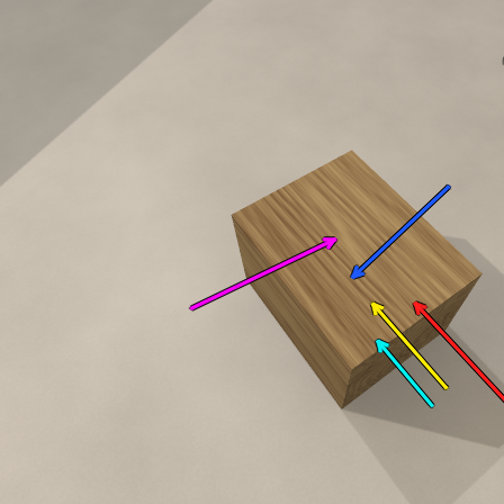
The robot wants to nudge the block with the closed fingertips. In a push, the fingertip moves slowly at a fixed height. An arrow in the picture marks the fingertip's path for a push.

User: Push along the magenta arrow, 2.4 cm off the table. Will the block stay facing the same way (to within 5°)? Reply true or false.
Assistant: false
